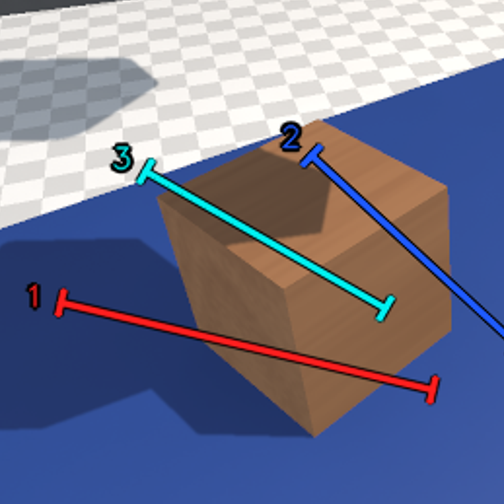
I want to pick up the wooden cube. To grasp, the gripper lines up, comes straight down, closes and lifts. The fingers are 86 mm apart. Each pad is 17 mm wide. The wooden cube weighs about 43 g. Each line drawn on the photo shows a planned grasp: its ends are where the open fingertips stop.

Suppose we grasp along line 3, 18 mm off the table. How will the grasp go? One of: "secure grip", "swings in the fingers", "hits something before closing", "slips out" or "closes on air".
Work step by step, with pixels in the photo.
Open fingertips: [145, 171] and [385, 308]
Way in: a finger hits the wooden cube at [405, 204].
Answer: hits something before closing
